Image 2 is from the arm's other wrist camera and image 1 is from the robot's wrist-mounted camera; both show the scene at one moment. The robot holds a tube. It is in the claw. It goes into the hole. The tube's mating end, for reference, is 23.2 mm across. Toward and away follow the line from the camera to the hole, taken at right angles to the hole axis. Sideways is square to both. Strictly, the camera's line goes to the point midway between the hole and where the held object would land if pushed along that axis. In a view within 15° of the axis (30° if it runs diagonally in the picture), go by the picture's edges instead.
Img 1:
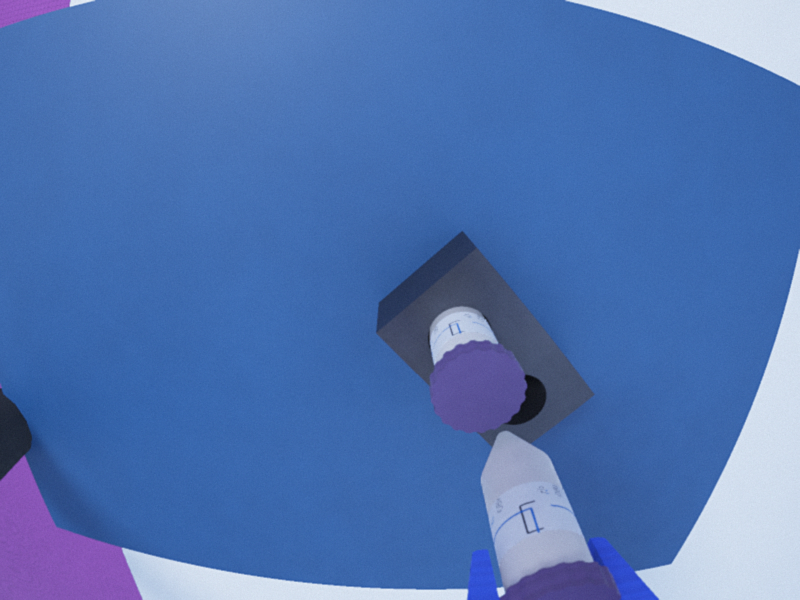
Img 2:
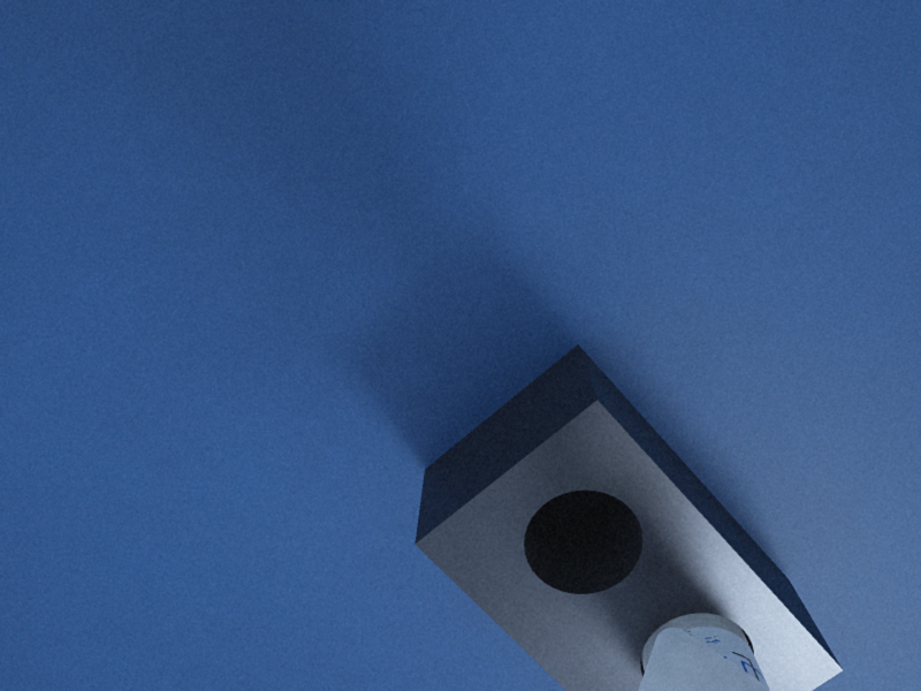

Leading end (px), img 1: (504, 437)
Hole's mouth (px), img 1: (518, 400)
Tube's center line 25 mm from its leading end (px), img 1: (519, 484)
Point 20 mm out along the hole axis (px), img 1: (531, 427)
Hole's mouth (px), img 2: (583, 543)
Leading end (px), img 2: (672, 641)
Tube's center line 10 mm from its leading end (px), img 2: (685, 679)
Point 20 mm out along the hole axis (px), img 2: (595, 600)
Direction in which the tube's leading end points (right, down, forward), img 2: [0.00, -0.32, 0.95]
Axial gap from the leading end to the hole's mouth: 29 mm
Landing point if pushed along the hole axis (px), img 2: (643, 553)
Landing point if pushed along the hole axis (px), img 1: (489, 396)

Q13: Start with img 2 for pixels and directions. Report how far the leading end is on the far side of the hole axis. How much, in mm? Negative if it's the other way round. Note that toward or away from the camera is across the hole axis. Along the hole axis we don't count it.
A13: 6
